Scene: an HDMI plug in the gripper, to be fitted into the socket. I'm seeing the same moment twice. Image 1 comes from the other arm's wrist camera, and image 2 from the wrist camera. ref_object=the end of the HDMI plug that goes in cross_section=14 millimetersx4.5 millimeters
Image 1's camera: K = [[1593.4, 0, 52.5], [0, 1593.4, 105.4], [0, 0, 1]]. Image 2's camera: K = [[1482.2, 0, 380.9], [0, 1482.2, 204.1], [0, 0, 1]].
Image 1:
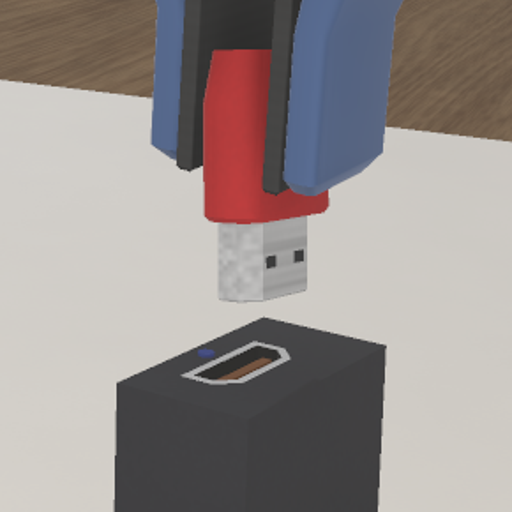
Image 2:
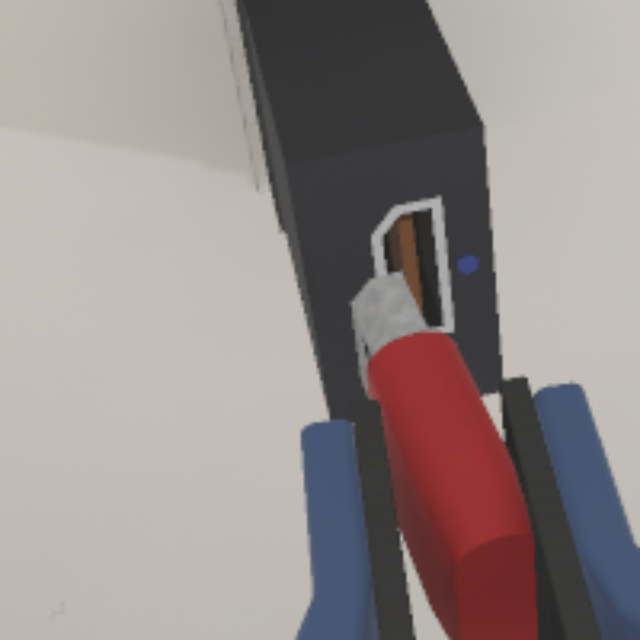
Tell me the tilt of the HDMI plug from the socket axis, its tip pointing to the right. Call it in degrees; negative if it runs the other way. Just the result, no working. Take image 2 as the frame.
-5

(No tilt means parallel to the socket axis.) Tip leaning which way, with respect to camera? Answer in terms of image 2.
Toward the camera.

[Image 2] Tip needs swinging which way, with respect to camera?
Away from the camera.

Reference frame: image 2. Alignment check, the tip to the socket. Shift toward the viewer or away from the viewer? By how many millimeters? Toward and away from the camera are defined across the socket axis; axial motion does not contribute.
away, 3 mm

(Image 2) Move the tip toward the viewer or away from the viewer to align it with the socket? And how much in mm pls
away, 3 mm

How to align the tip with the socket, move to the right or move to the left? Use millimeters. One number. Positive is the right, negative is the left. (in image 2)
4
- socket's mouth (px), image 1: [243, 364]
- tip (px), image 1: [268, 294]
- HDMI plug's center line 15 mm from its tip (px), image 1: [267, 163]
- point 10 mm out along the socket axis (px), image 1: [245, 282]
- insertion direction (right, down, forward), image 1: [-0.01, 0.98, 0.18]
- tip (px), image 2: [380, 333]
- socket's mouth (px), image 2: [412, 273]
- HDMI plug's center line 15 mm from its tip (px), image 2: [439, 467]
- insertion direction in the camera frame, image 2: [-0.19, -0.58, 0.79]
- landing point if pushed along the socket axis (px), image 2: [358, 260]
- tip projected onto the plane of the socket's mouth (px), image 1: [265, 379]

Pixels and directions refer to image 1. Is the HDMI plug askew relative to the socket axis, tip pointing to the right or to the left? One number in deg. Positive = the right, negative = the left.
2

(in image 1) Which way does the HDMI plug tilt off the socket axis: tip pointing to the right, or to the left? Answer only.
right
